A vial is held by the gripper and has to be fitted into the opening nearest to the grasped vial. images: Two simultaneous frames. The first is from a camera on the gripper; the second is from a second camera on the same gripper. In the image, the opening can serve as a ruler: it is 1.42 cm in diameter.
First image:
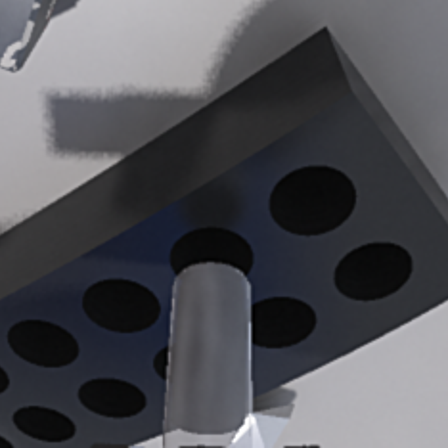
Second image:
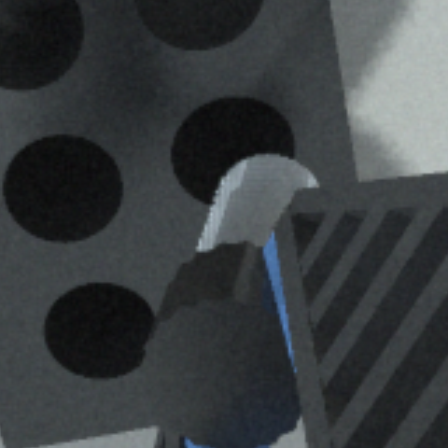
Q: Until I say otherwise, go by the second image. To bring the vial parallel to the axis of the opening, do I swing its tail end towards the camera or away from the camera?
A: away

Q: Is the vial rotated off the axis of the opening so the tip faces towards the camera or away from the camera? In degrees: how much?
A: away, 9°

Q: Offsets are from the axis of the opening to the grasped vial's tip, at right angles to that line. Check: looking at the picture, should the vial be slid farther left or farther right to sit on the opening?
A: Farther left

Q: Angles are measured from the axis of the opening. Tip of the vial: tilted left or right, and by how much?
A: Right by 9°

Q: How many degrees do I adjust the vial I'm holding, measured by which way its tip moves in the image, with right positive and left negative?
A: -9°

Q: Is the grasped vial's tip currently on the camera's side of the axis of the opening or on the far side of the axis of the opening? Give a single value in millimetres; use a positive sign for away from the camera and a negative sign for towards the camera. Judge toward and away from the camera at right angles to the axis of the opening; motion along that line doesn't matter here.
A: +2.2

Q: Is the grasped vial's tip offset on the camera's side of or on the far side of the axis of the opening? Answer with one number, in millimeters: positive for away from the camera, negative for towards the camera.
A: +2.2
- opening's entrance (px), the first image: [211, 259]
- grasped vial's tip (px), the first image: [211, 282]
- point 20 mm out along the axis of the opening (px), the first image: [211, 346]
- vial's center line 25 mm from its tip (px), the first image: [207, 429]
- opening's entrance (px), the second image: [232, 153]
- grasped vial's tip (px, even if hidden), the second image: [269, 202]
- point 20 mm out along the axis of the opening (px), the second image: [248, 234]
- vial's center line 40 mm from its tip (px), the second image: [230, 362]
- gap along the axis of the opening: 9.6 mm
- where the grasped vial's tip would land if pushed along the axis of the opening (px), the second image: [261, 165]
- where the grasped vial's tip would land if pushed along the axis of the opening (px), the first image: [211, 243]
